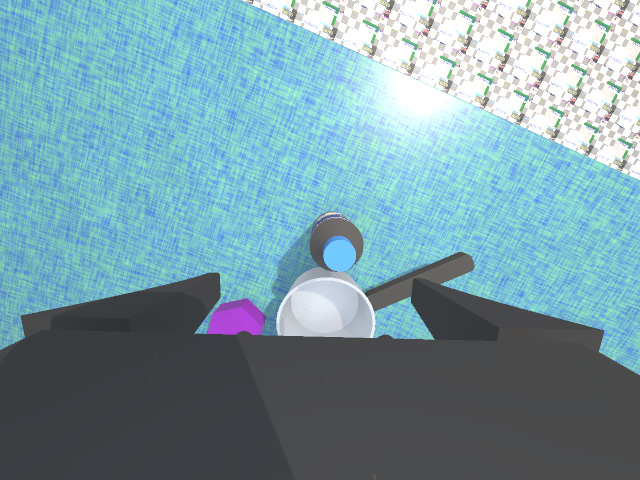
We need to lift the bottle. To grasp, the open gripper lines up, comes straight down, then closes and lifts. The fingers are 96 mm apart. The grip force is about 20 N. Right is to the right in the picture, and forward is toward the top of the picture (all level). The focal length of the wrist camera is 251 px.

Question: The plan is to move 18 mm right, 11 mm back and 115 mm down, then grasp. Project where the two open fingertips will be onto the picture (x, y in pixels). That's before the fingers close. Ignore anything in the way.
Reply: (285, 252) and (386, 254)

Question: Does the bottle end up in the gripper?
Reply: Yes

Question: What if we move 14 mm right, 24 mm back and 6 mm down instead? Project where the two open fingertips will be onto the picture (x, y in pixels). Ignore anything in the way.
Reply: (253, 322) and (430, 327)

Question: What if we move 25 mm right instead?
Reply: (271, 284) and (462, 289)
